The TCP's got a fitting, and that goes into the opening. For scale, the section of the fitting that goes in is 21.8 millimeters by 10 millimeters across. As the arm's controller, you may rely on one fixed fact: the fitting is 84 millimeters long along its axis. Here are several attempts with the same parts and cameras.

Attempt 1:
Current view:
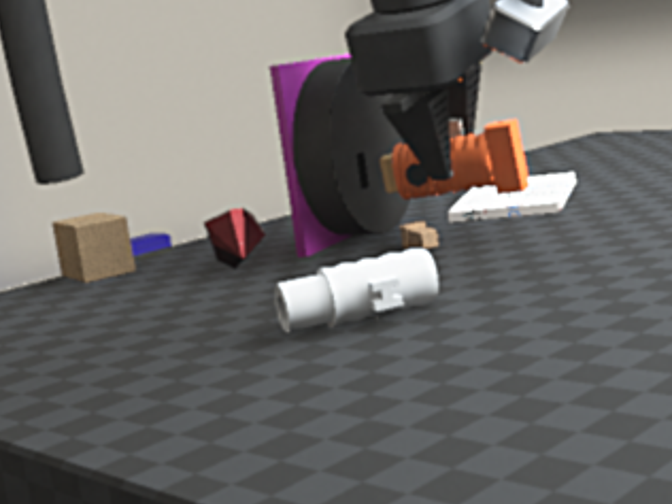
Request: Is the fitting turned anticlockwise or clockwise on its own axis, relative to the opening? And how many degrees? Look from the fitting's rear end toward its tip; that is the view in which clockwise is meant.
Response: 4° anticlockwise
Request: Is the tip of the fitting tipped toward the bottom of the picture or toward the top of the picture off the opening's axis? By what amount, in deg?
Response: 4° down
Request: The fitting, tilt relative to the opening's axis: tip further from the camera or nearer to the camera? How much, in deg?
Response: 3° nearer
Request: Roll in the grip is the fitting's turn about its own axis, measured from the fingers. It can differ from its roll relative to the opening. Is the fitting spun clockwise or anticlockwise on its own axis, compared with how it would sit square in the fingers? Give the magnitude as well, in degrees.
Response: 8° clockwise
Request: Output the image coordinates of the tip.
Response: (386, 174)
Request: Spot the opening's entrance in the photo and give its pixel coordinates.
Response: (362, 171)
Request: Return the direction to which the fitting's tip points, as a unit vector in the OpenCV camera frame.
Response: [-0.94, 0.13, 0.32]

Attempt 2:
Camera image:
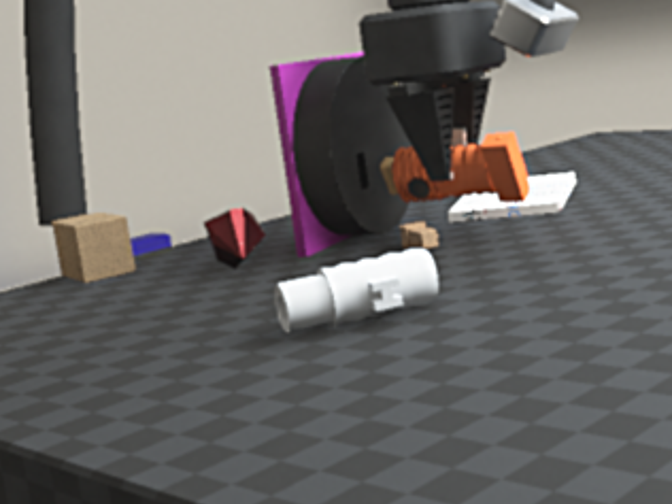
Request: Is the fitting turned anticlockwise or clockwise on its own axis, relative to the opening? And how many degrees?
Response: 25° anticlockwise
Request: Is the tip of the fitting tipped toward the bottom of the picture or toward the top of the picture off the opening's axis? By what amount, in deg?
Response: 0°
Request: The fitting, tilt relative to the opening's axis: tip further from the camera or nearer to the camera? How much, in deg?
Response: 0°
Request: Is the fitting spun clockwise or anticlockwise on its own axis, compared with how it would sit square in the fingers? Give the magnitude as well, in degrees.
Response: 25° anticlockwise
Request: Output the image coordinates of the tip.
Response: (388, 176)
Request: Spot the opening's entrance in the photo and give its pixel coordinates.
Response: (362, 171)
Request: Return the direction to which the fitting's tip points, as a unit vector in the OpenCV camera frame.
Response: [-0.92, 0.06, 0.38]

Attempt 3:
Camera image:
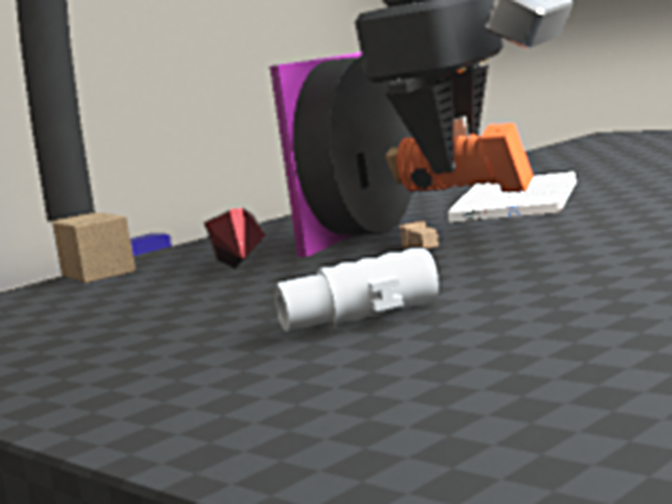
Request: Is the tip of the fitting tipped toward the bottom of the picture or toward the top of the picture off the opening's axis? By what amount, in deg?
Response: 0°
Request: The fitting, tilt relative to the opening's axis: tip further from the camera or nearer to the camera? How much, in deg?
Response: 4° further
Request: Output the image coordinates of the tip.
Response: (394, 166)
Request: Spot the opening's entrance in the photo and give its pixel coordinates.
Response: (362, 171)
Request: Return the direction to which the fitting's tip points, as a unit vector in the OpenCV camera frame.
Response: [-0.90, 0.05, 0.44]
